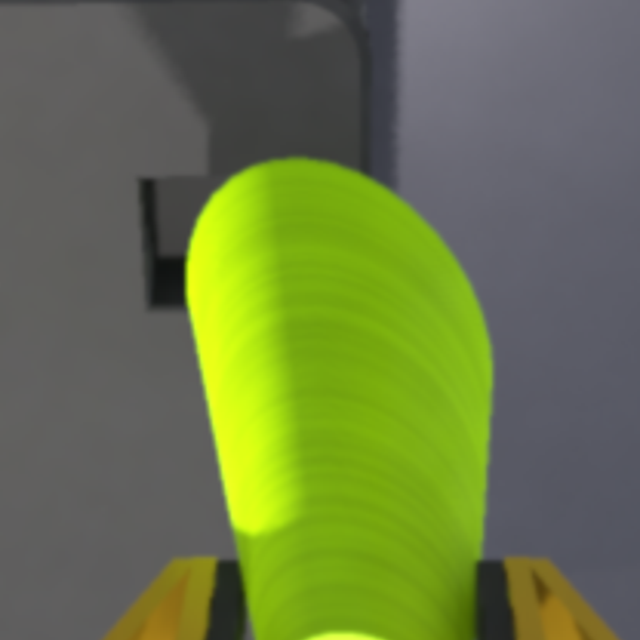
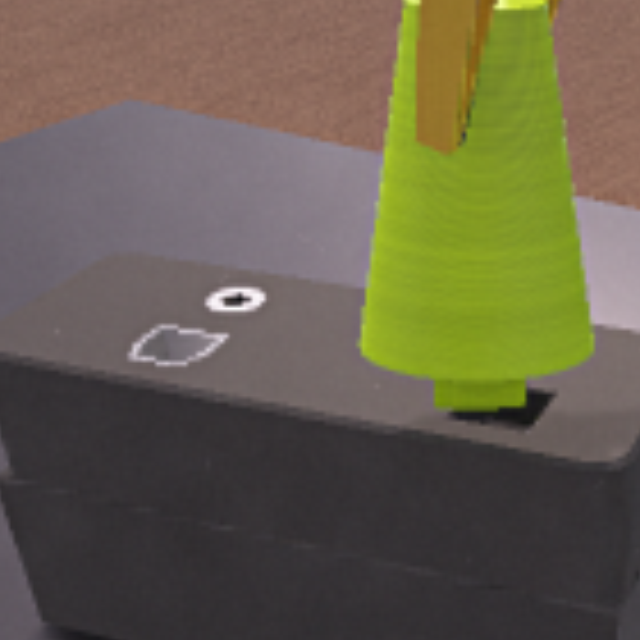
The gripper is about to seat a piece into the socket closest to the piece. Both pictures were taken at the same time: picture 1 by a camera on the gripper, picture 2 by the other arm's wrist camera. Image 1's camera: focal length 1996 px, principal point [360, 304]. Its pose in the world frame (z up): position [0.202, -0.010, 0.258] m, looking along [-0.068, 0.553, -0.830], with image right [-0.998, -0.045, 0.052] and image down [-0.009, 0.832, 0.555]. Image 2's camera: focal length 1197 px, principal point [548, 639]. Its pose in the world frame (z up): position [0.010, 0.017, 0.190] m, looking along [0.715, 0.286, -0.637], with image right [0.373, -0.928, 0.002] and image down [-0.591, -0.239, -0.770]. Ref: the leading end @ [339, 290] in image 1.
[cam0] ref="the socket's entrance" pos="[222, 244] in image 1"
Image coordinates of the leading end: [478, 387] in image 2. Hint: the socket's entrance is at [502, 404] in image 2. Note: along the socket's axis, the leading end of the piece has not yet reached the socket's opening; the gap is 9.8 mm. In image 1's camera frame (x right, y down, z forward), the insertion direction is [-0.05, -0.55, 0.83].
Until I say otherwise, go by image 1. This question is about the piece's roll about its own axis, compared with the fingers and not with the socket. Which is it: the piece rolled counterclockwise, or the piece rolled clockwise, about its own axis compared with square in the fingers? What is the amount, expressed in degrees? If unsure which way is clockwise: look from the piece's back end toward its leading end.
24° counterclockwise
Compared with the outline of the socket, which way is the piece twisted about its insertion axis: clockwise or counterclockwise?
It's twisted counterclockwise.
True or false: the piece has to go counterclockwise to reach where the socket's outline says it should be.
False.
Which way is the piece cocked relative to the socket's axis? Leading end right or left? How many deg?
0°
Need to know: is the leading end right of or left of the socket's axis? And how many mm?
12 mm right
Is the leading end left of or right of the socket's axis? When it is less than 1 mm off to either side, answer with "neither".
right
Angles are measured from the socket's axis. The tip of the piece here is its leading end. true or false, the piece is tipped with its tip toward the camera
false
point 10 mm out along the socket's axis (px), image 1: [221, 295]
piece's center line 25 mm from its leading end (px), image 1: [349, 431]
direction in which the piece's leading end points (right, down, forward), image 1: [-0.04, -0.53, 0.85]
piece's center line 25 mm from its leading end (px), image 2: [477, 255]
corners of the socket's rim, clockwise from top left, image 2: [480, 379], [555, 392], [527, 431], [448, 417]
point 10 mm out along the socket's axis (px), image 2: [501, 357]
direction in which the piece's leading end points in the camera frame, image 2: [-0.03, 0.77, 0.64]
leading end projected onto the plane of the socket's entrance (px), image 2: [480, 434]
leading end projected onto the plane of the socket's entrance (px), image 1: [335, 240]
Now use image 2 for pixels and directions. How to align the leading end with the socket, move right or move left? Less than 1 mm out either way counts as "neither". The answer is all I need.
right
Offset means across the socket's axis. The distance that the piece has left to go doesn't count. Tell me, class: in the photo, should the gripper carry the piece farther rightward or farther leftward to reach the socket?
It should carry it farther rightward.
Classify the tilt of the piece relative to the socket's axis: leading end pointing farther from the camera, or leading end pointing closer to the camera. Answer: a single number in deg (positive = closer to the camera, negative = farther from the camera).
0
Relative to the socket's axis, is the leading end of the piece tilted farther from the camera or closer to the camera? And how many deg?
0°
